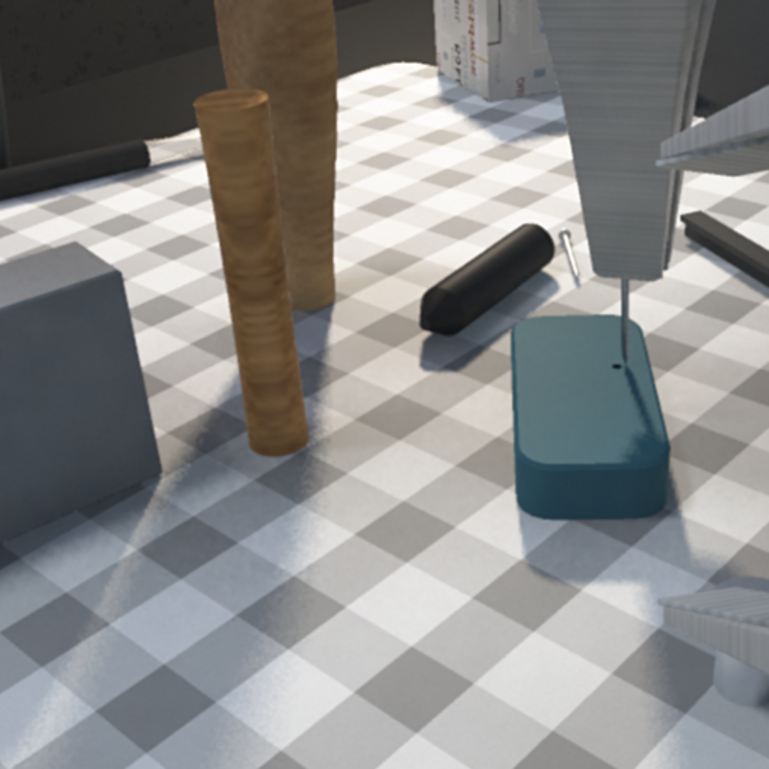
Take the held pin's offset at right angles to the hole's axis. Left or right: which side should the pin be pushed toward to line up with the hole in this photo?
left
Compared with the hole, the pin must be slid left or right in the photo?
Left
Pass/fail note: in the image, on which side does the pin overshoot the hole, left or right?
Right
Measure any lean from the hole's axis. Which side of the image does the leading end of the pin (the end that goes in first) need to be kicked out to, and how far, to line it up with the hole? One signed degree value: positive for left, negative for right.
2°
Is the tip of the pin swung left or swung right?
It's swung right.
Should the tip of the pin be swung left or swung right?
It should be swung left.
